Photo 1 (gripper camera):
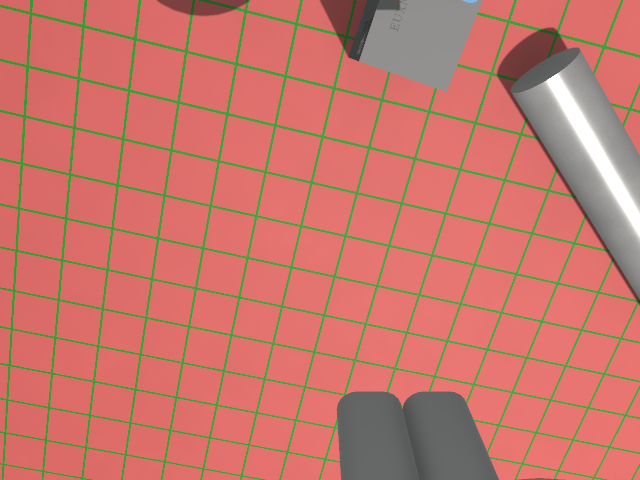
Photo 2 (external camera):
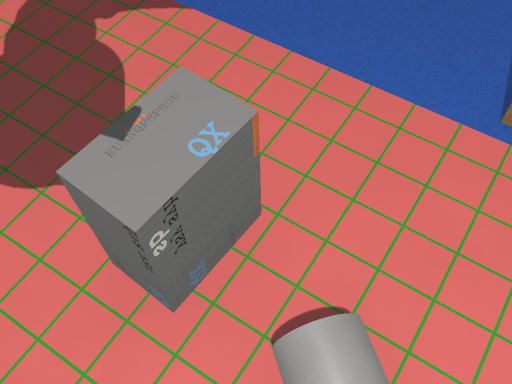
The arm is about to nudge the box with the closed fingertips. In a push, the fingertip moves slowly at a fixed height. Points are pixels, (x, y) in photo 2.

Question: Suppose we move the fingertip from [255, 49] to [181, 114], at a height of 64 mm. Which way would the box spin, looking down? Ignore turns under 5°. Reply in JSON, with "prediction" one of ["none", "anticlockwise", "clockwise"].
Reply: {"prediction": "anticlockwise"}
